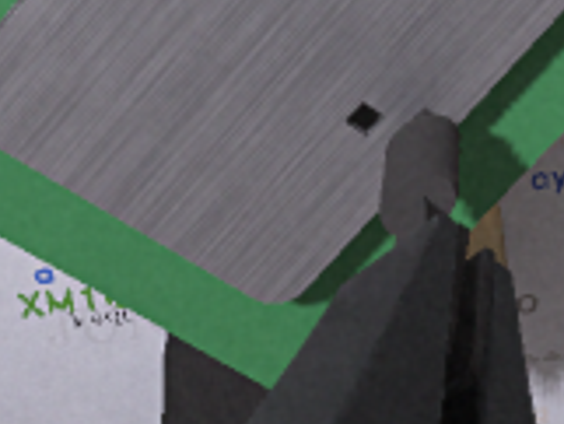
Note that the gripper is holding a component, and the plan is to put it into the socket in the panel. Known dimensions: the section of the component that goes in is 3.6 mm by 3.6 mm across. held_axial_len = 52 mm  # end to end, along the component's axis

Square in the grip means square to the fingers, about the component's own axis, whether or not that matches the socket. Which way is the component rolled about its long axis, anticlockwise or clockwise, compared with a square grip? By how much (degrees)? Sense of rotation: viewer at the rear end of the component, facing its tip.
Unclear from this view: somewhere between 7.0° clockwise and 27.0° anticlockwise. A closer look or another angle would help.
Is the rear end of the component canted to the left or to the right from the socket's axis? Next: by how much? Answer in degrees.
5.2° left
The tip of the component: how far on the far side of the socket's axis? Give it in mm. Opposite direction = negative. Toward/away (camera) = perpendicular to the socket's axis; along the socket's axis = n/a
1.3
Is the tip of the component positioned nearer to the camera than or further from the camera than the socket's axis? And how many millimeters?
1.3 mm further
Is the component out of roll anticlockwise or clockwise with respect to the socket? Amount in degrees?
Unclear from this view: probably between 26.0° clockwise and 8.0° anticlockwise. A closer look or another angle would help.
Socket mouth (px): [365, 119]
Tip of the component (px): [424, 123]
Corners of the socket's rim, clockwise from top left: [363, 101], [386, 116], [367, 137], [344, 121]
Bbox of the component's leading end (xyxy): [405, 106, 444, 141]
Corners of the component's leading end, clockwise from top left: [405, 123], [425, 106], [444, 124], [424, 141]
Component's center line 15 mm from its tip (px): [420, 181]
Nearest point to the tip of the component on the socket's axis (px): [365, 120]
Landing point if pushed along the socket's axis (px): [424, 122]
